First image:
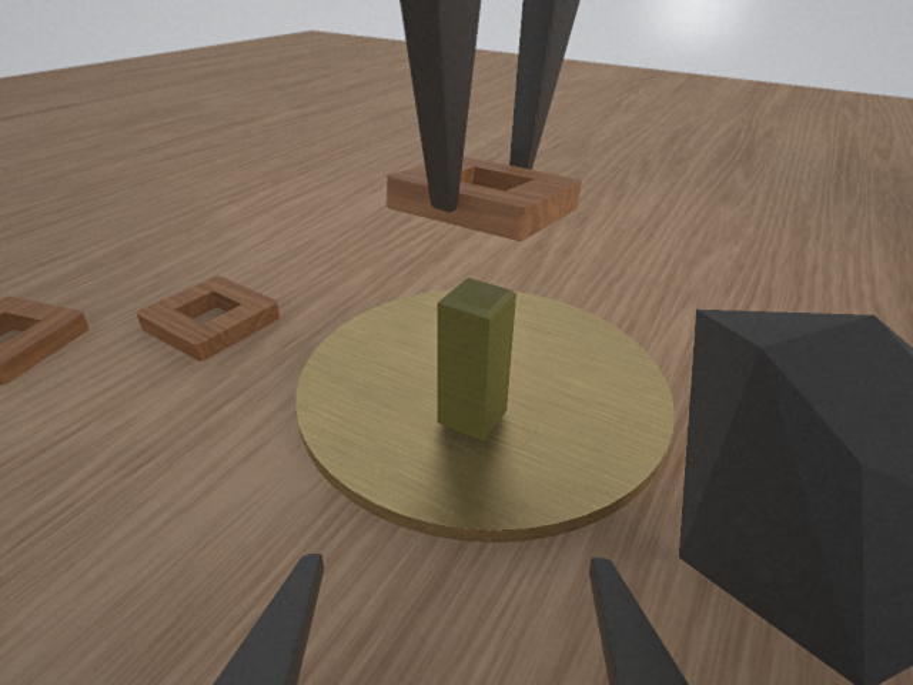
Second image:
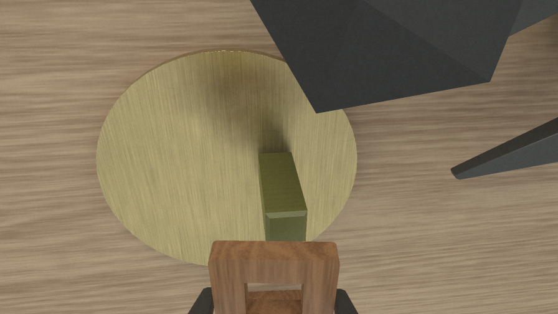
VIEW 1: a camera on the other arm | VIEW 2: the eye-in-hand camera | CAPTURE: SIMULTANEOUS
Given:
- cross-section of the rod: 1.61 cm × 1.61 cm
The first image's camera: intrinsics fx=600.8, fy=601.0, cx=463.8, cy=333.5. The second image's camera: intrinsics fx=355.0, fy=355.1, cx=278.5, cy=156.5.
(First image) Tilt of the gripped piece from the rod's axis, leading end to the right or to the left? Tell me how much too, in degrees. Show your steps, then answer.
Leading end at (485, 208)
10 mm back along its center line: (489, 169)
If it were straight, that would be at (487, 170)
The difference has a component of 2.2 px to the right
At about 3.92 px/mm, that's 2.2 / 3.92 = 0.6 mm
Its rear end leans asin(0.6 / 10) = 3° that way, so its leading end points to the left
Answer: 3° left
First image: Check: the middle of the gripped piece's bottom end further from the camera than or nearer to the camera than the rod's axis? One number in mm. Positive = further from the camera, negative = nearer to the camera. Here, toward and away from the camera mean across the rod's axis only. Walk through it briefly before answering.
The first image: leading end at (485, 208), rod at (477, 293)
The second image: leading end at (274, 282), rod at (286, 230)
Let g be the gap along the axis, d the offset away from the first image's camera, and s the offset to the right in the first image
s ≈ 1.2 mm
In the first image it looks 22.5 mm out along the axis: 0.87 g + 0.5 d = 22.5
In the second image it looks -7.2 mm across the axis (right is positive): -0.95 d - 0.31 s = -7.2
Solving: g = 21.7 mm, d = 7.2 mm
Answer: +7.2
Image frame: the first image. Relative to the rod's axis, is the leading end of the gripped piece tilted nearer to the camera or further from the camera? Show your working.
Leading end at (485, 208)
10 mm back along its center line: (489, 169)
If it were straight, that would be at (487, 170)
The difference has a component of 1.4 px further from the camera
At about 1.28 px/mm, that's 1.4 / 1.28 = 1.1 mm
Its rear end leans asin(1.1 / 10) = 6° that way, so its leading end points nearer to the camera
Answer: Nearer
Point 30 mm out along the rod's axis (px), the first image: (482, 187)
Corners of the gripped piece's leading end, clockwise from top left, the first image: (383, 207), (458, 182), (578, 208), (522, 242)
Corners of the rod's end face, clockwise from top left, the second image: (269, 218), (304, 216), (302, 241), (269, 243)
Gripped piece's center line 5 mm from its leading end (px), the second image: (274, 294)
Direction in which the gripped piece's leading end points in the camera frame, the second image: [0.01, -0.53, 0.85]
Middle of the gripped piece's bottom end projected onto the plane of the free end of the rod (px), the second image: (268, 235)
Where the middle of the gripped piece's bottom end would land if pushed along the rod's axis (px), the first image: (482, 280)
